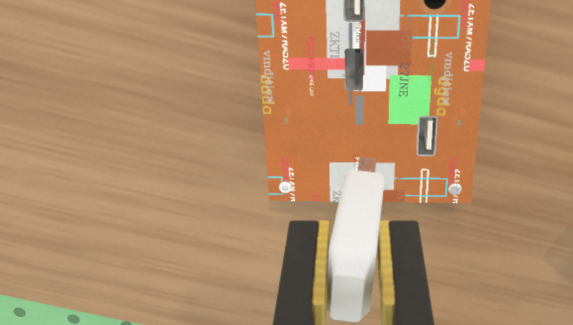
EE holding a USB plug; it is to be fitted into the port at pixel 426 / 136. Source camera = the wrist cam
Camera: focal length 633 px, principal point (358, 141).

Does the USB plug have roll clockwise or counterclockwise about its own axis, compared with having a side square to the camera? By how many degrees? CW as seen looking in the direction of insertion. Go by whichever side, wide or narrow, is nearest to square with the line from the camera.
Counterclockwise, 3 degrees
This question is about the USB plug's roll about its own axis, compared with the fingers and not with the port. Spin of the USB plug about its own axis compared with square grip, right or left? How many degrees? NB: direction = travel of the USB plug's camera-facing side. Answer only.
Right, 4 degrees
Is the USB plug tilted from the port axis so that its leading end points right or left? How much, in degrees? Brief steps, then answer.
Leading end at (366, 176)
30 mm back along its center line: (355, 245)
If it were straight, that would be at (365, 243)
The difference has a component of 10.7 px left
At about 4.41 px/mm, that's 10.7 / 4.41 = 2.4 mm
Its back end leans asin(2.4 / 30) = 5° that way, so its leading end points right
So: Right, 5 degrees
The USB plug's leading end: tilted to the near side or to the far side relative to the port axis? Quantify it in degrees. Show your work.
If it were straight, the USB plug would be seen about 30° from end-on
It's seen about 32° from end-on
Its back end leans 32 - 30 = 2° to the far side, so its leading end points to the near side
So: Near side, 2 degrees
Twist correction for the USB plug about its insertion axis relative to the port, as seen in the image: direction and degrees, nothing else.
counterclockwise 4°
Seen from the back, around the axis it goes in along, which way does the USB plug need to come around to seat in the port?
Counterclockwise
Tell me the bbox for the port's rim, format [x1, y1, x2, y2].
[417, 117, 436, 154]
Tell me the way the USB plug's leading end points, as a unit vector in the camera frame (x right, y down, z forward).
[0.10, -0.48, 0.87]
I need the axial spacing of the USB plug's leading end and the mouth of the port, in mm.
23.5 mm
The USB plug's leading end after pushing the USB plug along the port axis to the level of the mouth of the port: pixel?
(366, 137)
